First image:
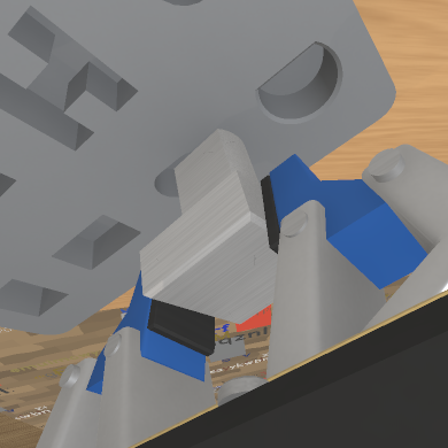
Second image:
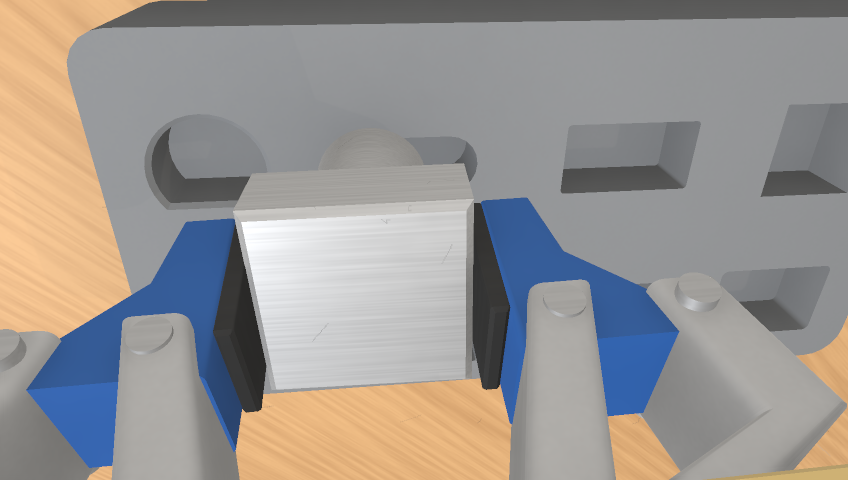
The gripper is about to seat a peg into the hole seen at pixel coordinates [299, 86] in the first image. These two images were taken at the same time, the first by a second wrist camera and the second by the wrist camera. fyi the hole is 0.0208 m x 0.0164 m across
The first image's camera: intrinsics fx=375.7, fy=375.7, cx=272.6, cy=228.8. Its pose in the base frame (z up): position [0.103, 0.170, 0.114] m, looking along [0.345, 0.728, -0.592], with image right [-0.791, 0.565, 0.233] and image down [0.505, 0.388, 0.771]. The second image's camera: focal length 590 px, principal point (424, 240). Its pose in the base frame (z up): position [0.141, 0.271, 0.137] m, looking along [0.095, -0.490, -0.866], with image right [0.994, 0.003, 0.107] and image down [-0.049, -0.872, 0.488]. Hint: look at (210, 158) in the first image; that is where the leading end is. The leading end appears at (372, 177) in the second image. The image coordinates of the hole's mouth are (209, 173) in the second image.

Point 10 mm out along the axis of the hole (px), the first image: (311, 109)
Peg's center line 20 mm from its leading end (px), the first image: (224, 210)
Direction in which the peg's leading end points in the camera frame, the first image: [-0.28, -0.74, 0.62]
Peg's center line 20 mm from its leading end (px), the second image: (368, 228)
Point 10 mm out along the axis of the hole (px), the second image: (197, 196)
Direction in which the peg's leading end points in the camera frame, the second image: [-0.05, -0.49, 0.87]
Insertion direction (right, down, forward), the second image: [-0.11, -0.49, 0.87]
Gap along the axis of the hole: 2.4 mm
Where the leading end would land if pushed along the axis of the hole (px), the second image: (371, 173)
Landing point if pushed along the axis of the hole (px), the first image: (209, 152)

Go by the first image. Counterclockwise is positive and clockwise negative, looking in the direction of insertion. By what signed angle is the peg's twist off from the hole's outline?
+2.0°

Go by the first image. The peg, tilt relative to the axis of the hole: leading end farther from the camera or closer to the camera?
Farther

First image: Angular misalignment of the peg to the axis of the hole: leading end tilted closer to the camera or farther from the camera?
Farther

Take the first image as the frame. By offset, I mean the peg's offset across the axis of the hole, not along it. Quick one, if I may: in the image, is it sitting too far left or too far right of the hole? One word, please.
left

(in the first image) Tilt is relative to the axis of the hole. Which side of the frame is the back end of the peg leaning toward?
Right

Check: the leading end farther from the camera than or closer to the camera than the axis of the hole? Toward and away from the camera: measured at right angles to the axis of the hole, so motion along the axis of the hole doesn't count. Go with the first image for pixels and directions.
Farther

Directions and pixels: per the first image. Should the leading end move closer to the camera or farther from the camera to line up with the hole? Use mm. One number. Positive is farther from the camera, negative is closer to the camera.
-10.6
